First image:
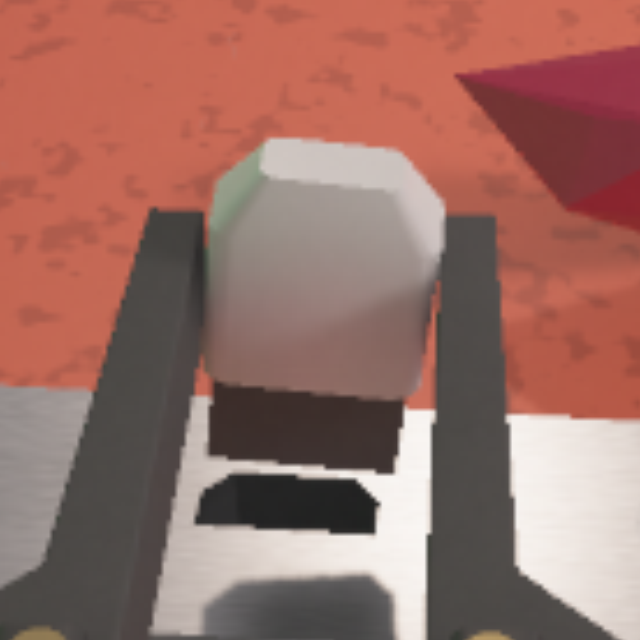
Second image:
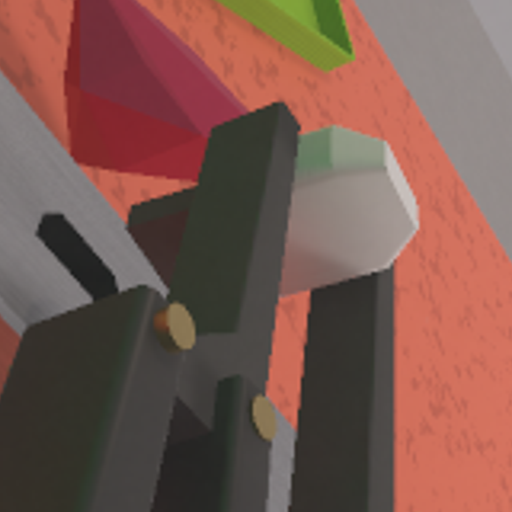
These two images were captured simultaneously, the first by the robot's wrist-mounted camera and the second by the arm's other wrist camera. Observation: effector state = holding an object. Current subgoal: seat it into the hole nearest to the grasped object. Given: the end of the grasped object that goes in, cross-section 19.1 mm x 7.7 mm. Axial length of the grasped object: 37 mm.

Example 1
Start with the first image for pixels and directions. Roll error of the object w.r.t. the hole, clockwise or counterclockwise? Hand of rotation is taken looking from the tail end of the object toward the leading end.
Counterclockwise
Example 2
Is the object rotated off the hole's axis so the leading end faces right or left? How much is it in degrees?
7° left
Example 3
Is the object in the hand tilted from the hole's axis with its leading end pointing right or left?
Left
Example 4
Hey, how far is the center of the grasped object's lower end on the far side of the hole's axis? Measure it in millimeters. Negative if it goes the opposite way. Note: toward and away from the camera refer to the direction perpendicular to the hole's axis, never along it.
-2.8
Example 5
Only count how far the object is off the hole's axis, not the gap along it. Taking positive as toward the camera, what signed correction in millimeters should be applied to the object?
-2.8 mm
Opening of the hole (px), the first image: (289, 502)
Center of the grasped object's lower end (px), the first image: (304, 440)
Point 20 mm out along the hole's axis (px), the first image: (280, 368)
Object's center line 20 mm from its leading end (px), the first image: (319, 297)
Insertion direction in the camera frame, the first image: [-0.03, 0.80, 0.60]
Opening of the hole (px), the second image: (82, 262)
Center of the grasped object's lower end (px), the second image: (160, 256)
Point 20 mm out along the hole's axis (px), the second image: (200, 214)
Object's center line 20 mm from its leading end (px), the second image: (290, 218)
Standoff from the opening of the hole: 12.2 mm
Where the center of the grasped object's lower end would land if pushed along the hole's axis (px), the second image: (89, 285)
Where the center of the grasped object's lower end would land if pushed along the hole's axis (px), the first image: (309, 520)
